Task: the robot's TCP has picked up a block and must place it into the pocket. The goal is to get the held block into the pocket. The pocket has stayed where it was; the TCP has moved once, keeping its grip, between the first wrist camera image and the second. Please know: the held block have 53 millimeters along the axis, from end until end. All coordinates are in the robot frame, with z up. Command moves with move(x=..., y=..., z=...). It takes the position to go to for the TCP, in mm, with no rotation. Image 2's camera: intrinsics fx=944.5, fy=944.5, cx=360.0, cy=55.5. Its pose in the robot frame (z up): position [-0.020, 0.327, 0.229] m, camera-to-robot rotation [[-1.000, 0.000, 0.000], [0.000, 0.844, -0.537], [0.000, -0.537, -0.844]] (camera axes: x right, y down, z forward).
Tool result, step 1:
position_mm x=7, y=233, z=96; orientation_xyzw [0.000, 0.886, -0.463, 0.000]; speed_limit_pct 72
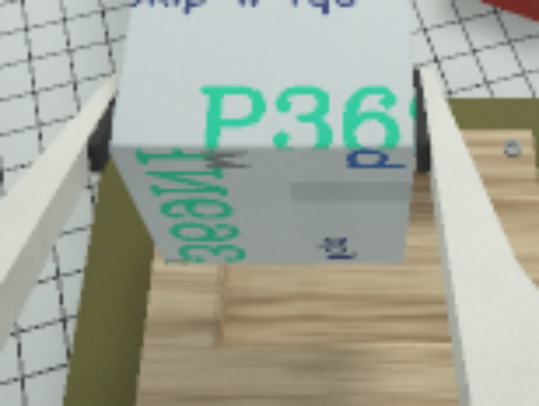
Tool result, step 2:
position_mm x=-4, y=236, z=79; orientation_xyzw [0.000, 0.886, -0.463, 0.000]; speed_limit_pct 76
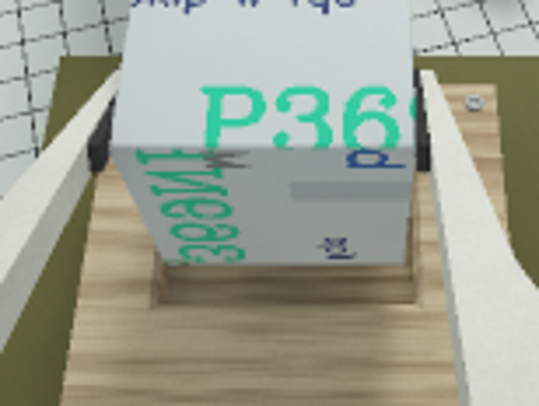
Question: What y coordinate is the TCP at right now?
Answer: 236
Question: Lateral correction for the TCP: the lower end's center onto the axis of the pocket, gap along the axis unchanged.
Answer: move(x=-4, y=238, z=79)
